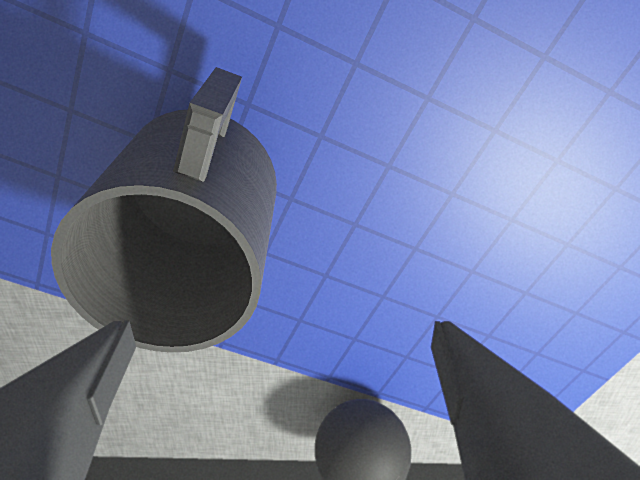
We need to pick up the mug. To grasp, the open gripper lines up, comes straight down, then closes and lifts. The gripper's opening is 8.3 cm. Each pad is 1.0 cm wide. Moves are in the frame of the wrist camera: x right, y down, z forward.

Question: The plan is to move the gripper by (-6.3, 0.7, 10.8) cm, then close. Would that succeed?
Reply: No.

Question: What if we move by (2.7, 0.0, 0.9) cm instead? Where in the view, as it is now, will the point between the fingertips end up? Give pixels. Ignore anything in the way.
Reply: (376, 328)

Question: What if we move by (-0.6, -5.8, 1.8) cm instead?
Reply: (267, 137)

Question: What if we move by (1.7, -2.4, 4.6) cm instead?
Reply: (338, 246)

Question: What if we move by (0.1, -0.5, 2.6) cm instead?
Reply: (292, 304)

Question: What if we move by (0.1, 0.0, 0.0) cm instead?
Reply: (287, 333)

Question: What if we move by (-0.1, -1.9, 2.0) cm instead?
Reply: (285, 262)

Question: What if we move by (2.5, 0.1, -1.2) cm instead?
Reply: (376, 347)
